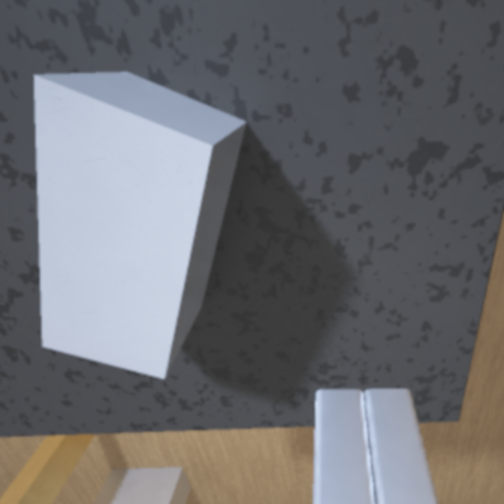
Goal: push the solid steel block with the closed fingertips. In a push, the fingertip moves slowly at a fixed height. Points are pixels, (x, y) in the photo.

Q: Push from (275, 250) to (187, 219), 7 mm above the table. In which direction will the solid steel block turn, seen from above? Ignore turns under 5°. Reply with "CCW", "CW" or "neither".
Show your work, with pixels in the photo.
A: In the photo, it goes mostly left.
The center of mass is at (146, 231). Projected to the push's height, it's at (165, 214).
The push's line passes through the center of mass.
Pushing left, through the center of mass, slides it with almost no turn.
Answer: neither
